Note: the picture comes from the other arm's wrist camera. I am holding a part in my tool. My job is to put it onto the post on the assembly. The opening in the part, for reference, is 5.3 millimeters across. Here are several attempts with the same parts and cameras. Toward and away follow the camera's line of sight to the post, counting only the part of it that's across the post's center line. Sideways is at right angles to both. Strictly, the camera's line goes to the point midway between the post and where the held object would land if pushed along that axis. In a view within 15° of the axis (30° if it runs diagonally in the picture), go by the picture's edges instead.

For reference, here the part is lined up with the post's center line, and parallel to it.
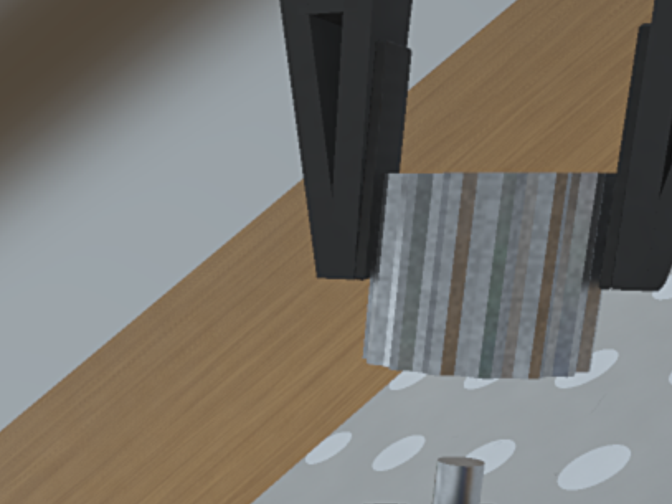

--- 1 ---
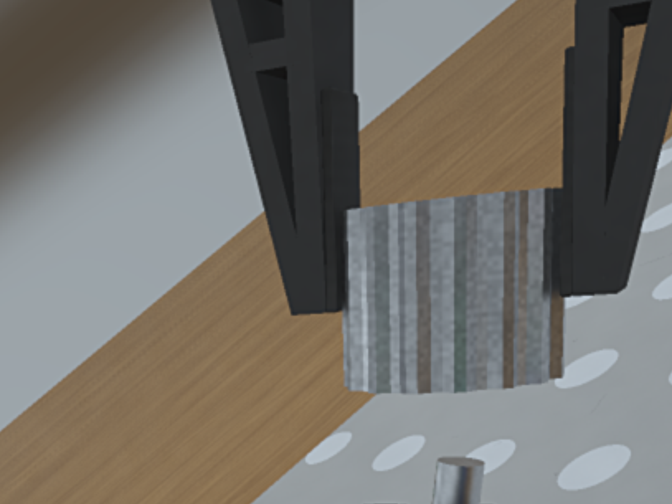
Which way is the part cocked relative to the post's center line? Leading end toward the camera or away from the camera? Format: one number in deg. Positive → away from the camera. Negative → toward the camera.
-2

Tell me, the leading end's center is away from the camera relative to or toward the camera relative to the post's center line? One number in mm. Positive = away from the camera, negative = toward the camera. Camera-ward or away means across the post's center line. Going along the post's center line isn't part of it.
+3

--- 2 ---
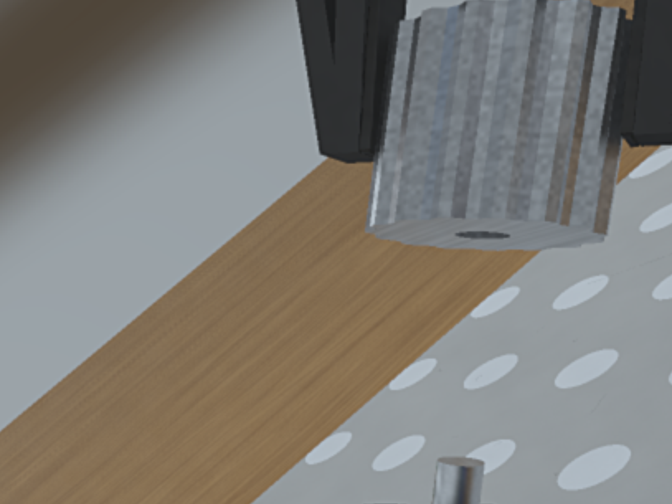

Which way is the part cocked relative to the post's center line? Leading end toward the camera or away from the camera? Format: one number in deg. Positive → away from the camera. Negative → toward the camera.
-10

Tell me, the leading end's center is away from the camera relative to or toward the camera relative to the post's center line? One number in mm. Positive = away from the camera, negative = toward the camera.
-4

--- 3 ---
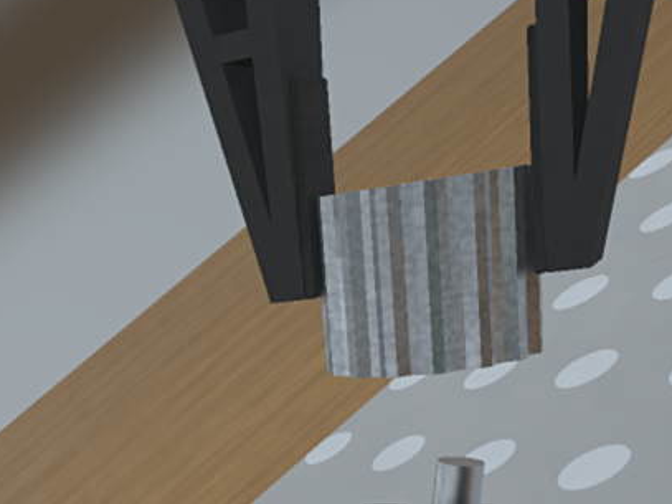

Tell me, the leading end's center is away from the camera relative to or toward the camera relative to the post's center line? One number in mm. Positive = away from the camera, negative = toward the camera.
+4

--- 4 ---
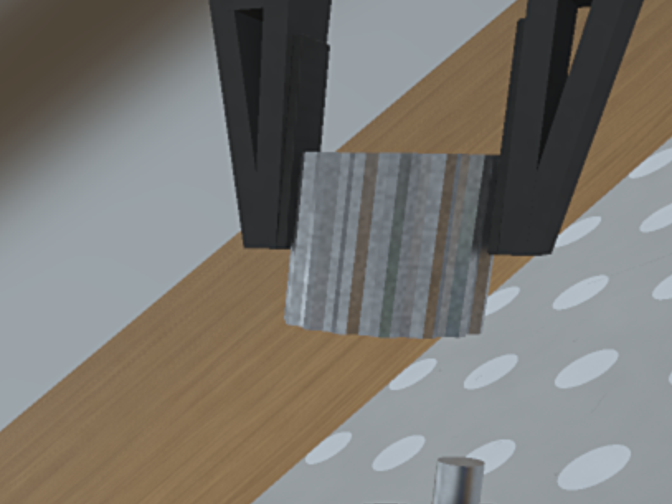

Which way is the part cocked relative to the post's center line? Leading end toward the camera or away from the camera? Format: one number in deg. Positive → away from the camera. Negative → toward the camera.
+1

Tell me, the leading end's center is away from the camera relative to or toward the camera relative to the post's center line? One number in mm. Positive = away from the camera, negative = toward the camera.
+13

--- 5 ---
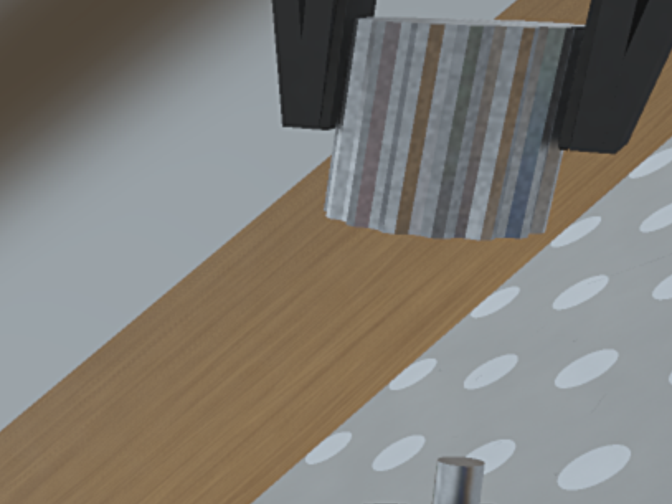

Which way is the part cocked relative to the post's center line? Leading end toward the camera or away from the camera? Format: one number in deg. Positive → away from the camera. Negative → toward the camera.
+8

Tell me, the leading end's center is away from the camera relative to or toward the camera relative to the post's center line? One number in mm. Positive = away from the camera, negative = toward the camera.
+3

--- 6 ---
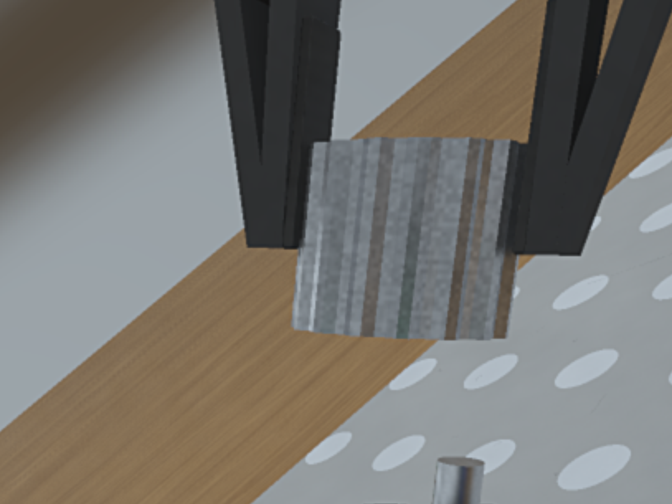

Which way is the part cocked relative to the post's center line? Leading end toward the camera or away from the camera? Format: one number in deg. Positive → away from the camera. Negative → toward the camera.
-3

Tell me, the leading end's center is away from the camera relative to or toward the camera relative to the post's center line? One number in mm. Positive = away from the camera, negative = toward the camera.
+2

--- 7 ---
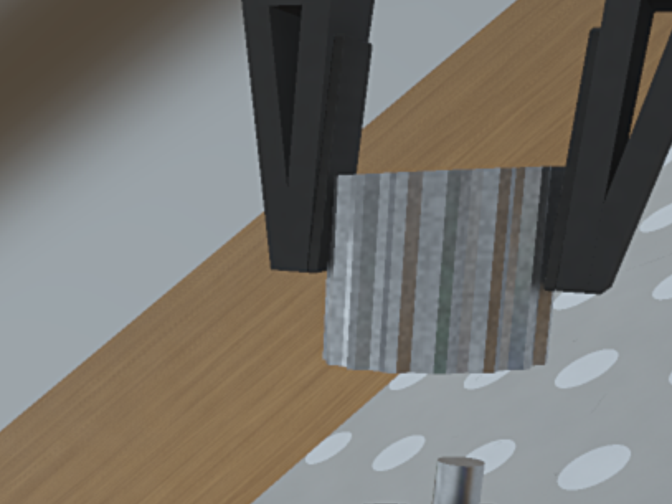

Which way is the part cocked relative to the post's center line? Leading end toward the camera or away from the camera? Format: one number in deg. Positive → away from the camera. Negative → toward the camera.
0
